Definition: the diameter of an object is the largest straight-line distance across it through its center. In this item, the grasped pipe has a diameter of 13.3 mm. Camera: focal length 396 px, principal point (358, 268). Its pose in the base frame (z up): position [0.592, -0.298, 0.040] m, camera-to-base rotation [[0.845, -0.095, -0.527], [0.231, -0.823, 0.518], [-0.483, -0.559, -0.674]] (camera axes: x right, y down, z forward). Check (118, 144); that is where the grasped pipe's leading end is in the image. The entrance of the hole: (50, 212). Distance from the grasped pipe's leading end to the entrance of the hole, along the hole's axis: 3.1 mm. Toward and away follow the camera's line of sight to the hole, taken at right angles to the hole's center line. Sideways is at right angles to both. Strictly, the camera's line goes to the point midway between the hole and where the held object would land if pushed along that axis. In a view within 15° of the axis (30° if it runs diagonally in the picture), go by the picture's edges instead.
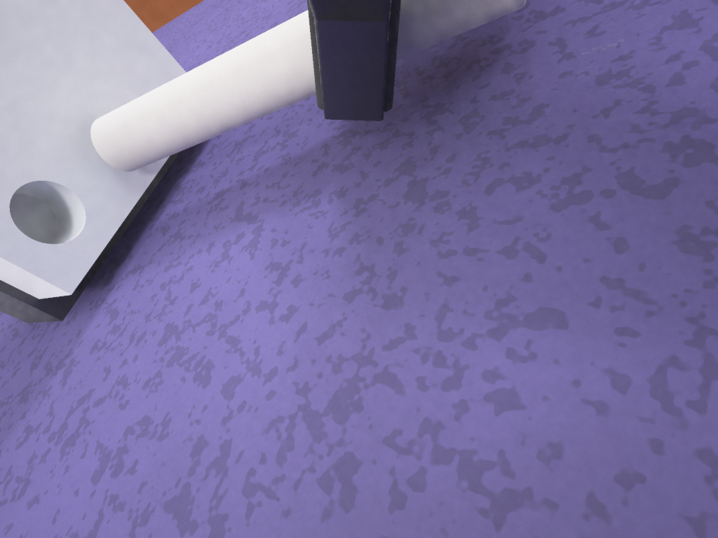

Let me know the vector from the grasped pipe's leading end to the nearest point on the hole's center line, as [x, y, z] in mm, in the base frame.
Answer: [0.0, -22.1, 1.1]

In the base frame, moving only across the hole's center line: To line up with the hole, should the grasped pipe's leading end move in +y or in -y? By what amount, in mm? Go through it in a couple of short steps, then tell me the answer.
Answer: Move down in the image ≈ 6.9 mm, along [0.00, -0.36, -0.93]
Move away from the camera ≈ -21.0 mm, along [0.00, 0.93, -0.36]
y: 6.9 × -0.36 + -21.0 × 0.93 = -22.0 mm
Final answer: 22.0 mm -y

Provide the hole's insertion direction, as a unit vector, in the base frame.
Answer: [-1.00, 0.00, 0.00]

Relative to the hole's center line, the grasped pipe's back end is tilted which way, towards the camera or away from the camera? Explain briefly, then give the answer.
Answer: Tip at (118, 144)
50 mm back along its center line: (293, 63)
If it were straight, that would be at (269, 69)
The difference has a component of 29.4 px away from the camera
At about 3.07 px/mm, that's 29.4 / 3.07 = 9.6 mm
Its back end leans asin(9.6 / 50) = 11° that way, so its tip points towards the camera
Final answer: Away

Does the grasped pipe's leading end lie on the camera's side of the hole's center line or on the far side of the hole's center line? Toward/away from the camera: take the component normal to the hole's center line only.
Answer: Far side

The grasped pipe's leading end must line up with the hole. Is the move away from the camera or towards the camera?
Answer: Towards

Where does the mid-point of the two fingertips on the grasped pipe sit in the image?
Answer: (359, 62)

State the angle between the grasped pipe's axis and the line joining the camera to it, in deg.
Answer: 45

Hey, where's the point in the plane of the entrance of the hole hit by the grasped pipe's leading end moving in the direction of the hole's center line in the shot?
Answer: (111, 147)

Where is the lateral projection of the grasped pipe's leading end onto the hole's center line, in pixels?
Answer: (56, 209)

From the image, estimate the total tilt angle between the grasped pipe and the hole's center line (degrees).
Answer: 11
